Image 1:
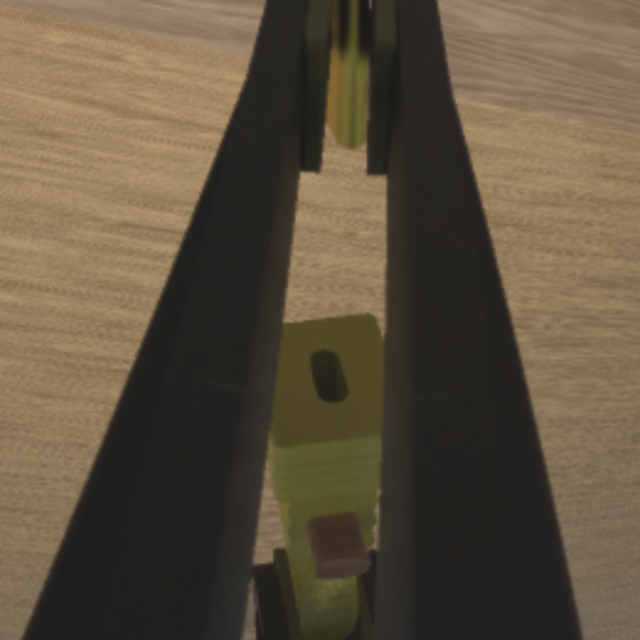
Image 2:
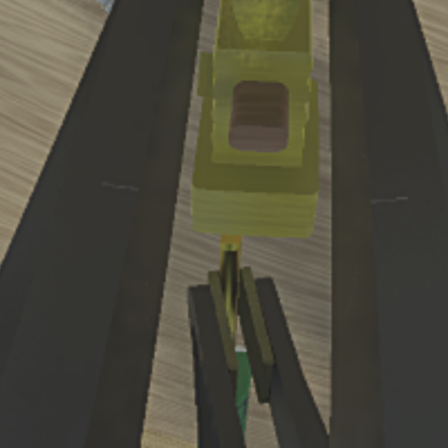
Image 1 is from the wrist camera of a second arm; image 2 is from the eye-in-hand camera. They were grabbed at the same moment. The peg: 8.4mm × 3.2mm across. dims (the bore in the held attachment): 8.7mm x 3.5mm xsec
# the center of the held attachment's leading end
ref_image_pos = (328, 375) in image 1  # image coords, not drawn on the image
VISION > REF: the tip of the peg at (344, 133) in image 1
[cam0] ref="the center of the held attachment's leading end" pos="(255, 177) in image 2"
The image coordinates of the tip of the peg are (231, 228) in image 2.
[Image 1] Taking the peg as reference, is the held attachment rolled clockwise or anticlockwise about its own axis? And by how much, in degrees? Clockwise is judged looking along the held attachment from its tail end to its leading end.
2.7 degrees anticlockwise

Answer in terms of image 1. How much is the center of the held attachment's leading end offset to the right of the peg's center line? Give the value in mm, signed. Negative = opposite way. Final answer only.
-1.1

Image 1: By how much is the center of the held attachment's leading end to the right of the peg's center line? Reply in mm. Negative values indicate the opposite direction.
-1.1

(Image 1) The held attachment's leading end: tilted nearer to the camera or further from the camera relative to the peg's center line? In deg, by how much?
0.0 degrees

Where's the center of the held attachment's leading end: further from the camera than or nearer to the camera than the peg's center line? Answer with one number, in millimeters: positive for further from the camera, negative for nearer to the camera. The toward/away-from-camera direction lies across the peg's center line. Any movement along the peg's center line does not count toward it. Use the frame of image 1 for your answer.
-10.7

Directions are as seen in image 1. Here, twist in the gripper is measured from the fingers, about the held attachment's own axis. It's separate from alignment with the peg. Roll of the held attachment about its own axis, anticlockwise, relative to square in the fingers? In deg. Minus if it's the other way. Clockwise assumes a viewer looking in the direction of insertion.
0.0

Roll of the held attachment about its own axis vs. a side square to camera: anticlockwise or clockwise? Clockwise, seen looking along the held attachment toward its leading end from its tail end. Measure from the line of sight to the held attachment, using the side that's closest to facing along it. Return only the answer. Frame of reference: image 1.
clockwise
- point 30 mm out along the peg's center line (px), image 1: (338, 340)
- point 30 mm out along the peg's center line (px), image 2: (236, 100)
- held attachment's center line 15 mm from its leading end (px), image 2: (260, 100)
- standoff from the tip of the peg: 25.7 mm
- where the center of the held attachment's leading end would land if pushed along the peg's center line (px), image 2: (248, 280)
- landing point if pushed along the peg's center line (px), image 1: (333, 189)

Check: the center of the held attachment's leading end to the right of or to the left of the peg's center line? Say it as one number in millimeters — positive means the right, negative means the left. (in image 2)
3.1

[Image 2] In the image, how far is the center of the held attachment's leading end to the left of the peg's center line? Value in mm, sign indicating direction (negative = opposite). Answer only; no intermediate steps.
-3.1
